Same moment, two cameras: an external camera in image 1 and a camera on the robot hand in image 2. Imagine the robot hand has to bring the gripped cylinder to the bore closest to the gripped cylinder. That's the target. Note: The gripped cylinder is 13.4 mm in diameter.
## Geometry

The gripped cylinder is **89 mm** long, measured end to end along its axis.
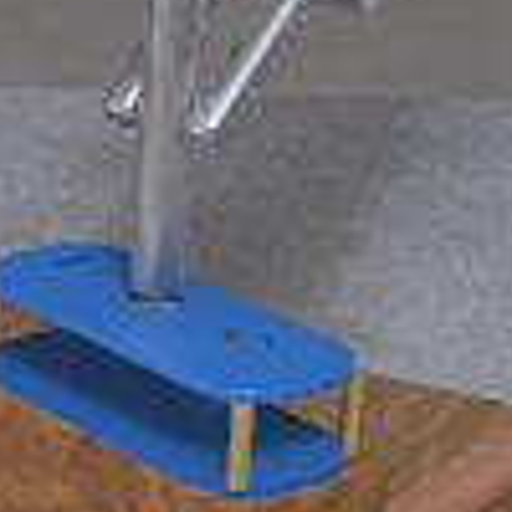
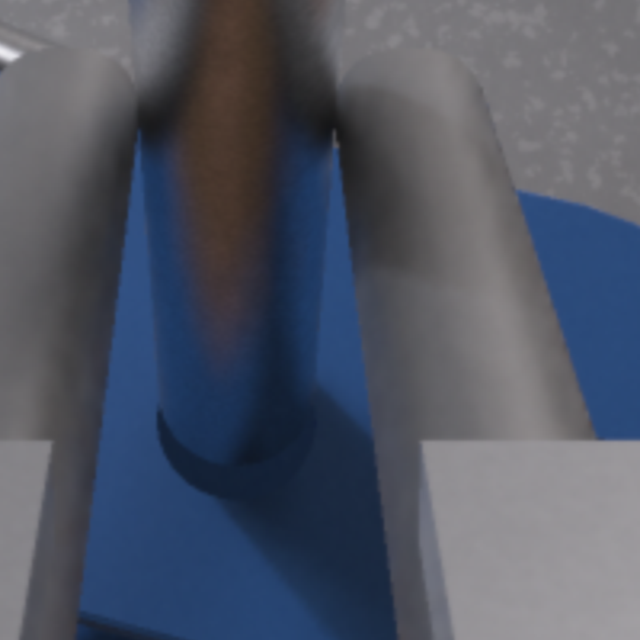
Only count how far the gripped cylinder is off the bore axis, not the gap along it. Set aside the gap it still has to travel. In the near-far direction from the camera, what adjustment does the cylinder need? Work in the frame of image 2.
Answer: Move it nearer the camera.
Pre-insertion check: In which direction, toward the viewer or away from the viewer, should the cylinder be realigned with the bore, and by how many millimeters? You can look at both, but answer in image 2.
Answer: Toward the viewer, 1.2 mm
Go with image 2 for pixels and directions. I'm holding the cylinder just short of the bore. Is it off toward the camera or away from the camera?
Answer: It's off away from the camera.
